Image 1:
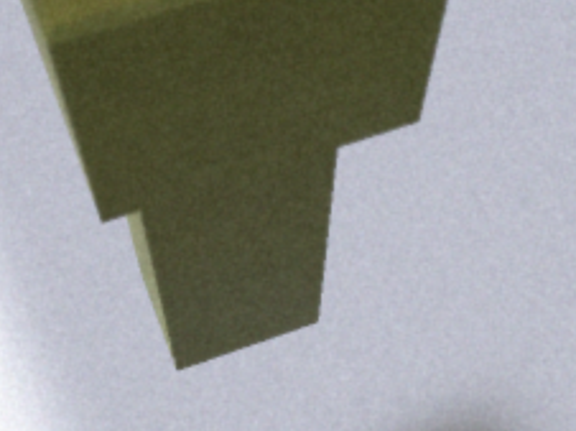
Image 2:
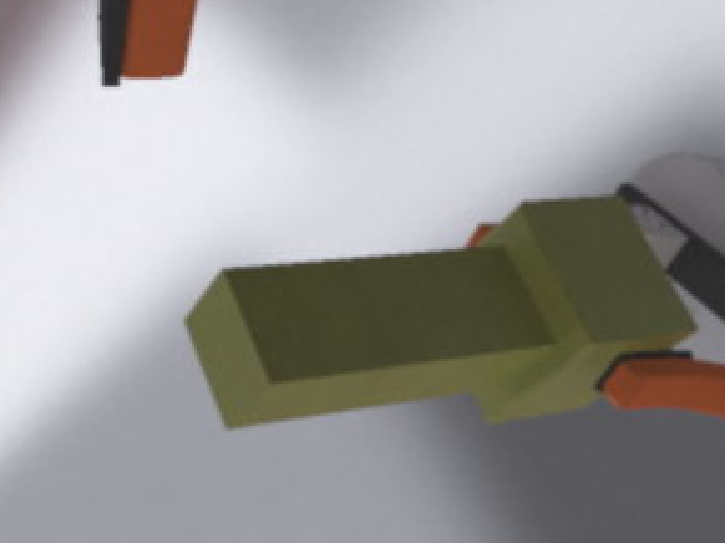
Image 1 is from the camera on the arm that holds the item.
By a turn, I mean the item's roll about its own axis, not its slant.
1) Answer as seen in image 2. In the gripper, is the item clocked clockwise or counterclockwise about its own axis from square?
Clockwise
